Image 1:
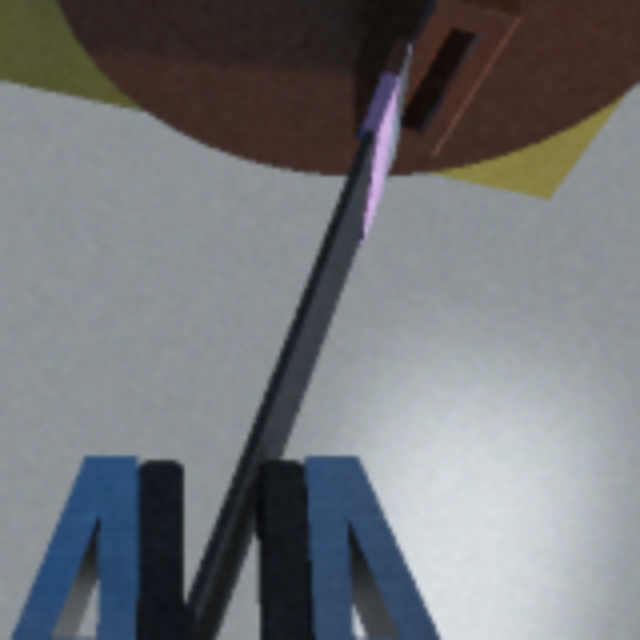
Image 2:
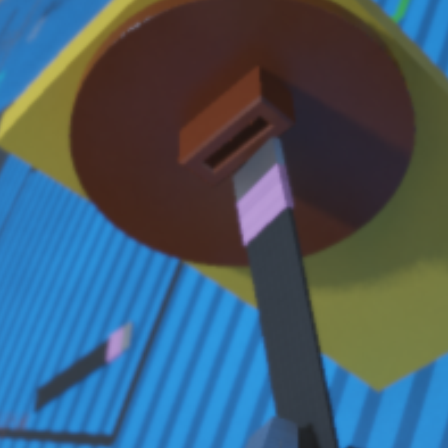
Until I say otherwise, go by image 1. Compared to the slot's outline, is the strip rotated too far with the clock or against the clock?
against

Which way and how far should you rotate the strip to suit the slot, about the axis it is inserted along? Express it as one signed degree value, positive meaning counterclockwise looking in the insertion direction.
-16°

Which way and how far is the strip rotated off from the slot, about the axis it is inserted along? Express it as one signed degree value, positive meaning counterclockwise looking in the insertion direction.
+16°

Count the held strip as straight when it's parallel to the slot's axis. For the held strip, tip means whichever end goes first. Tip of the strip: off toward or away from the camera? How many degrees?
Away, 14°

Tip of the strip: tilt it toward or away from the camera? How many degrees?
Toward, 14°

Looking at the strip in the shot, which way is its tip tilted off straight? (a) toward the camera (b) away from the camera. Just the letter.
b

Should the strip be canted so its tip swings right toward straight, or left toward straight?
Left

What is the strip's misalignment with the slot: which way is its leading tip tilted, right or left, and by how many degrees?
Right, 13 degrees

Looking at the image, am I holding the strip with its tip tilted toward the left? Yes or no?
No

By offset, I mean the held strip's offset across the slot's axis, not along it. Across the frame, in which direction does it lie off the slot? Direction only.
left
